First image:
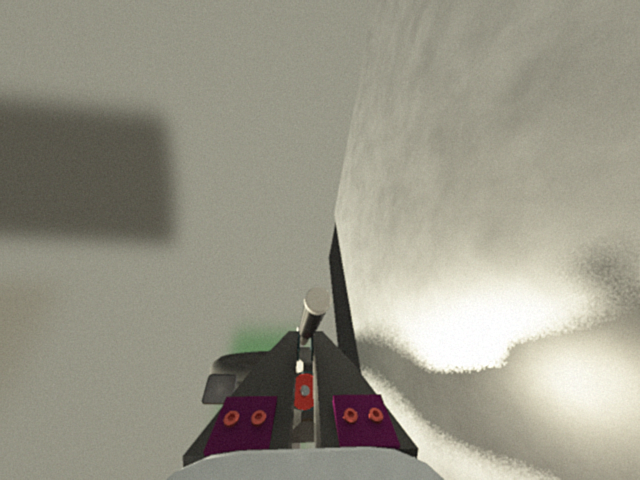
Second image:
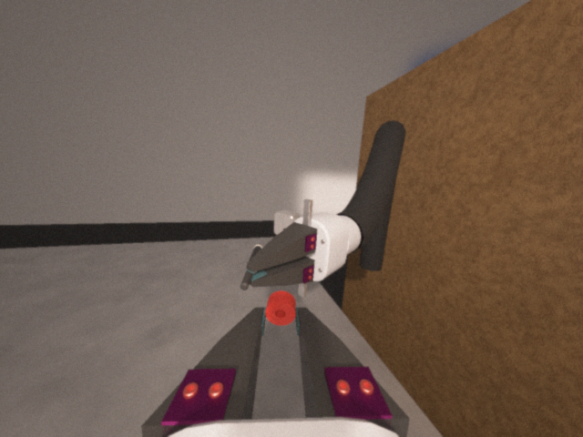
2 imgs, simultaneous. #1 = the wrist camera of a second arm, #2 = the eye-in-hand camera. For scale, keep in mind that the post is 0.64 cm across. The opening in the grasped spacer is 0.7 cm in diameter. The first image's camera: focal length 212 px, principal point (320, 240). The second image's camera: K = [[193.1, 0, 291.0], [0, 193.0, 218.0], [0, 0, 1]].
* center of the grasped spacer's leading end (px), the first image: (304, 391)
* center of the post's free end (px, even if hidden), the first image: (303, 340)
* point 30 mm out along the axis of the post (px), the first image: (300, 347)
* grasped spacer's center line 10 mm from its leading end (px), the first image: (305, 389)
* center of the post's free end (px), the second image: (243, 287)
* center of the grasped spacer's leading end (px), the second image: (281, 302)
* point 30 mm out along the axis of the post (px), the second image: (234, 314)
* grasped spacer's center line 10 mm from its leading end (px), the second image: (280, 313)
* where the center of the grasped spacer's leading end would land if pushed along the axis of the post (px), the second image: (282, 291)
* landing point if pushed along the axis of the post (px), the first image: (306, 391)

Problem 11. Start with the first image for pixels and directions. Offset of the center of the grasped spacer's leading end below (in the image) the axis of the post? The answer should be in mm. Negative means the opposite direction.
29

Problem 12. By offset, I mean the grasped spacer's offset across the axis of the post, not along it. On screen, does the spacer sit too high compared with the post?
No

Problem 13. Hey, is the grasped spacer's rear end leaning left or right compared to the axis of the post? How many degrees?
right, 7°

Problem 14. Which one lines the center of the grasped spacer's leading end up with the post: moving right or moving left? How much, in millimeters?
left, 3 mm

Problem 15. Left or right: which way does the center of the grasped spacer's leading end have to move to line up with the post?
left

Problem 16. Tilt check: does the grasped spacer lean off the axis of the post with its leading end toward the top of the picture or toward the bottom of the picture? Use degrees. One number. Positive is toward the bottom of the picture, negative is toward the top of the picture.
5

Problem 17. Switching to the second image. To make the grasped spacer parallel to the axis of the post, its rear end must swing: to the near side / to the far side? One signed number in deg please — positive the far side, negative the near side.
-8
